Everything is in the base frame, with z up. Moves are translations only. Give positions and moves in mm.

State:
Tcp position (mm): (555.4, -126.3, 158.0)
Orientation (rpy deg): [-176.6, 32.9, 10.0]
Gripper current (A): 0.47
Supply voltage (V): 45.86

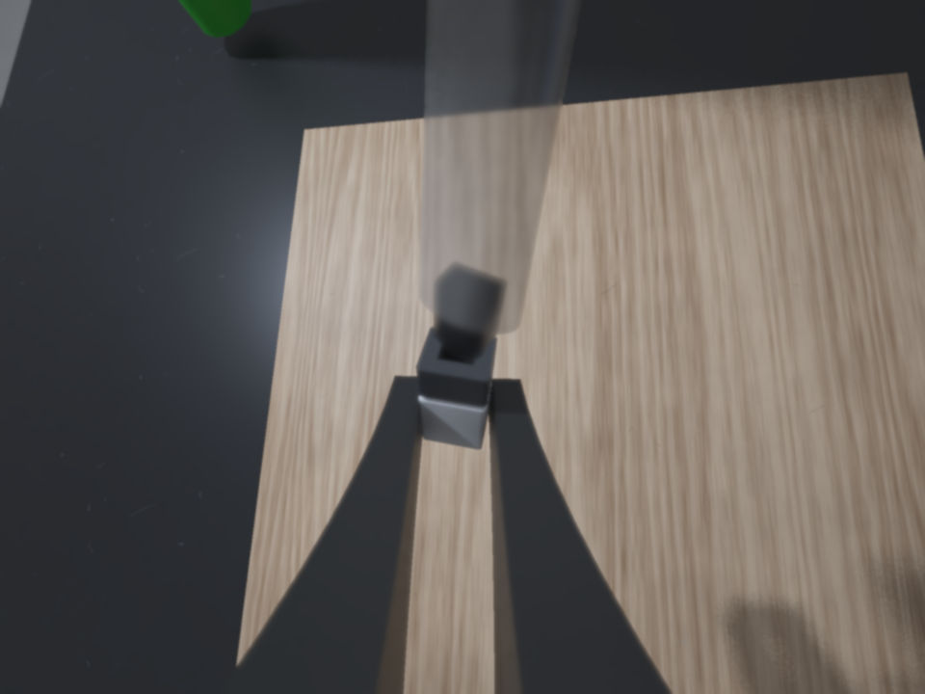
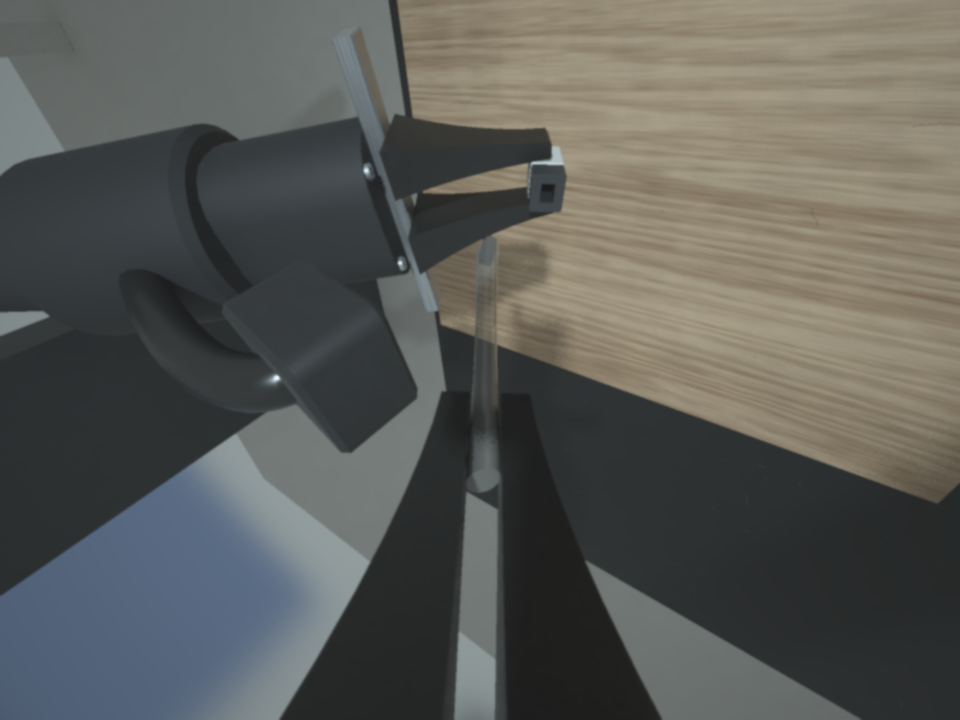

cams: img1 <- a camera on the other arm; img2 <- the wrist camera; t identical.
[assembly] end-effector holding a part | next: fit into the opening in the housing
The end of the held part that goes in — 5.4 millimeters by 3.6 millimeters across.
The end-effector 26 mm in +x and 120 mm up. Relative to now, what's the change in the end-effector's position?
(26.0, 0.0, 120.0)
